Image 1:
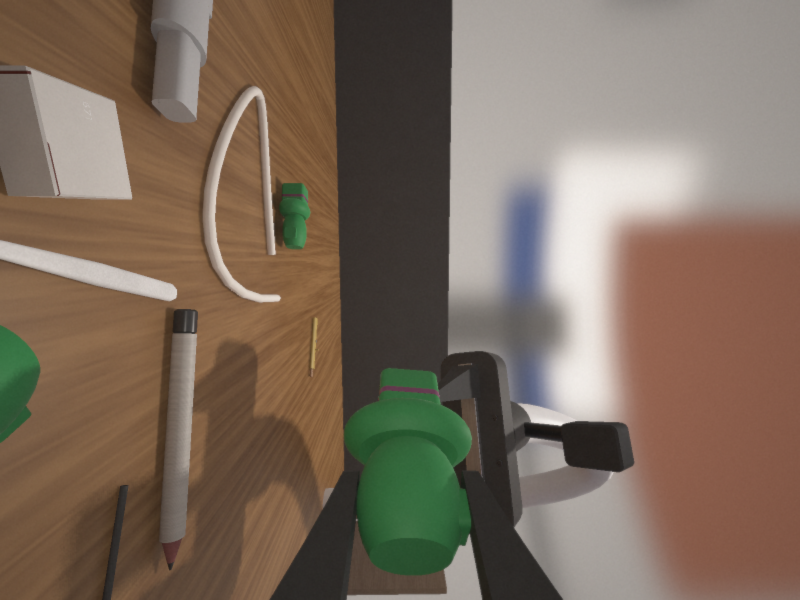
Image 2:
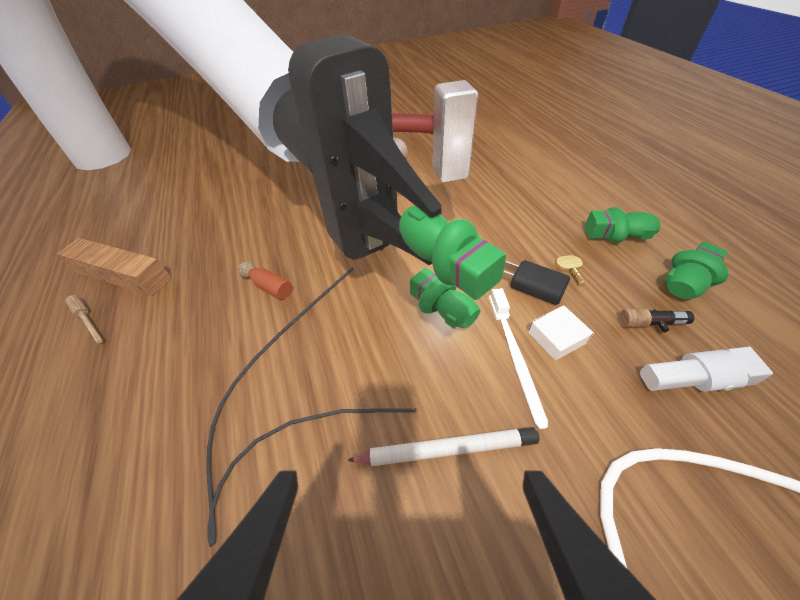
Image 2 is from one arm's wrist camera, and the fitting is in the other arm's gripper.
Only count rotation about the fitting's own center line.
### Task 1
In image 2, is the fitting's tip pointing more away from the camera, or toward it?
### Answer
toward
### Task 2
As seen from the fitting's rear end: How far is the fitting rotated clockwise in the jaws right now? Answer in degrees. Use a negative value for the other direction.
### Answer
+5
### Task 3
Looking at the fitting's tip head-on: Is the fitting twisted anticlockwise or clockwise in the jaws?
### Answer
anticlockwise
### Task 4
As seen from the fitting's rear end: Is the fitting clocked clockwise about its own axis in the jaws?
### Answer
yes
